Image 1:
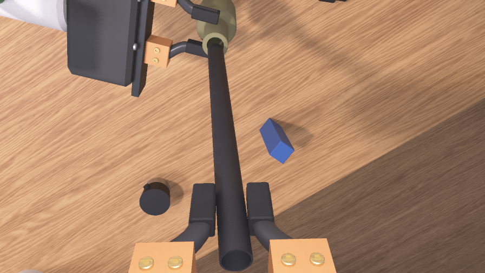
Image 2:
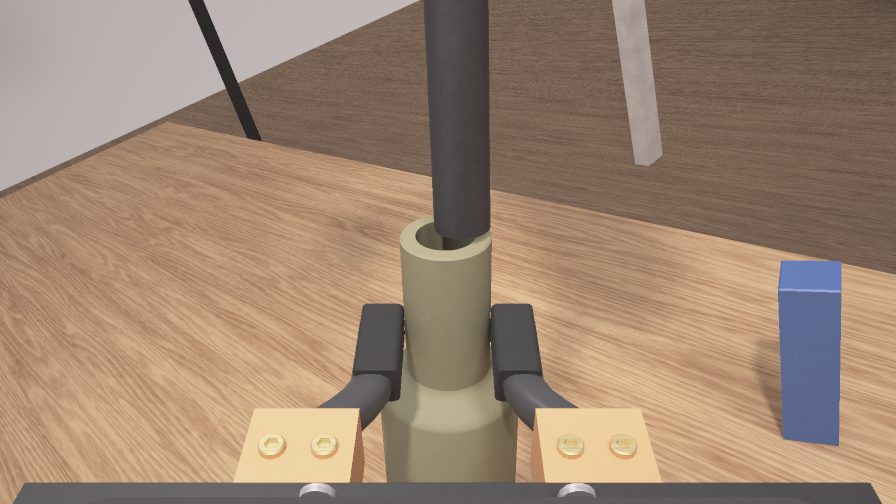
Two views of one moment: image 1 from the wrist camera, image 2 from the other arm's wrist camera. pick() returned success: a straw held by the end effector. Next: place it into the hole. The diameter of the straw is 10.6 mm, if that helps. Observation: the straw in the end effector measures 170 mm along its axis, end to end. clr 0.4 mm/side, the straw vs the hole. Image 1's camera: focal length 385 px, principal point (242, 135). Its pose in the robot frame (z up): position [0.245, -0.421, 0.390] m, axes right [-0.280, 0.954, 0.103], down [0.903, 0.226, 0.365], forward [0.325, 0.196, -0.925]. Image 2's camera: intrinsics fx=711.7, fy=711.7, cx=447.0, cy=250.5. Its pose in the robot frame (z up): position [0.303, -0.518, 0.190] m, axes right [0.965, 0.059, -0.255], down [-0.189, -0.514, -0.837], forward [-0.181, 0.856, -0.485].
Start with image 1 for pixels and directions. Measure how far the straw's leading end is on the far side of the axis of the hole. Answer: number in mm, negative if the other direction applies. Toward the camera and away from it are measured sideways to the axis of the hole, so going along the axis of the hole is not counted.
3.2
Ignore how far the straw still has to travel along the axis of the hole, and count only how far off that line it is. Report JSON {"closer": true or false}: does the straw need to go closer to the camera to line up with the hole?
{"closer": true}
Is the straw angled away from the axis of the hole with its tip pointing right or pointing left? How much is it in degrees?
Left, 3 degrees
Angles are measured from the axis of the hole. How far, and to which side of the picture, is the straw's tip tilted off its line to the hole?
3° to the left
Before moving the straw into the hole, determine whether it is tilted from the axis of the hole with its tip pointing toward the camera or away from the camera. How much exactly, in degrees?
Away, 1 degree
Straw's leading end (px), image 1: (215, 50)
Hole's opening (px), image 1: (215, 45)
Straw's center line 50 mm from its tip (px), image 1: (218, 84)
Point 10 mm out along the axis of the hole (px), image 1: (214, 51)
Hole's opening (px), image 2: (445, 235)
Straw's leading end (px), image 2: (462, 226)
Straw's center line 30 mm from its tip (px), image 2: (457, 66)
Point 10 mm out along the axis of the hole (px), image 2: (444, 187)
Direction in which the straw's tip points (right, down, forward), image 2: [0.04, 0.89, 0.46]
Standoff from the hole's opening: 1.3 mm
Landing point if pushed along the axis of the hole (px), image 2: (462, 232)
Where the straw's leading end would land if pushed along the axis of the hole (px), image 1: (215, 50)
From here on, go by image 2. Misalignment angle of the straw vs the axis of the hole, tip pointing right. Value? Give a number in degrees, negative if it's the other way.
1
